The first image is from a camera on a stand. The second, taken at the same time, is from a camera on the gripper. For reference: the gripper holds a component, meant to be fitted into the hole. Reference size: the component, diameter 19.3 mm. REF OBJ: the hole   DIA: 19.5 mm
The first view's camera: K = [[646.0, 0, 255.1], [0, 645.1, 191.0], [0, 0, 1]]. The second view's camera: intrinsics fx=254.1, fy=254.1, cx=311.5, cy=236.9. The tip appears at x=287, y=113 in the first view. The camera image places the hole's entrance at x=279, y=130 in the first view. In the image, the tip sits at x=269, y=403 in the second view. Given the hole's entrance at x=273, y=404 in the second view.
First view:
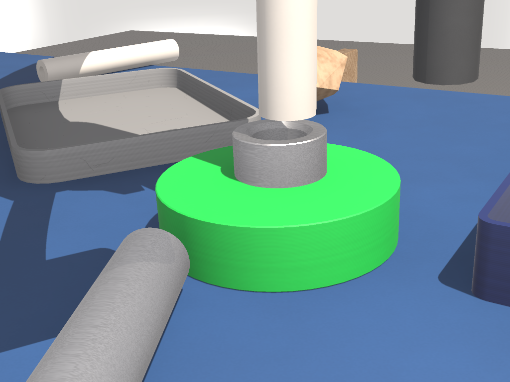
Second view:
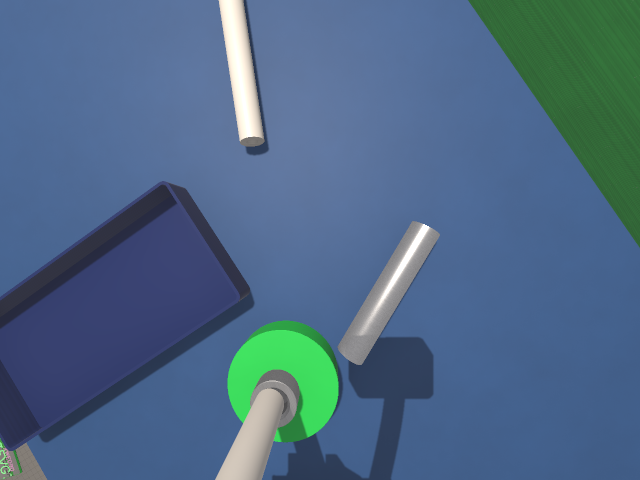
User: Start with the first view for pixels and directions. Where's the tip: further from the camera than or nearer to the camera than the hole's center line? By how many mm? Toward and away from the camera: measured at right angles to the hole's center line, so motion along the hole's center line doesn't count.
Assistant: nearer, 5 mm
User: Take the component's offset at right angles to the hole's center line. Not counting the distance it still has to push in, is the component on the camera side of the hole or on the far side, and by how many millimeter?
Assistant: On the camera side, 5 mm.
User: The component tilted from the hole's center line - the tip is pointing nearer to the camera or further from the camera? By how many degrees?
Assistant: 0°
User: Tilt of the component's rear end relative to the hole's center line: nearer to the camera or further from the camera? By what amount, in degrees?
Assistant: 0°
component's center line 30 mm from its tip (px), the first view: x=286, y=22
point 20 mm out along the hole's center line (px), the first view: x=277, y=73
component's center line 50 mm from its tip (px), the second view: x=242, y=472
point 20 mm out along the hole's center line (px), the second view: x=265, y=426
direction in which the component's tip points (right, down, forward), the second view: [0.09, 0.01, 1.00]
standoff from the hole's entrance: 7 mm
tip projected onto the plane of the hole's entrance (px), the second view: x=272, y=396
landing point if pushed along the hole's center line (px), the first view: x=288, y=134
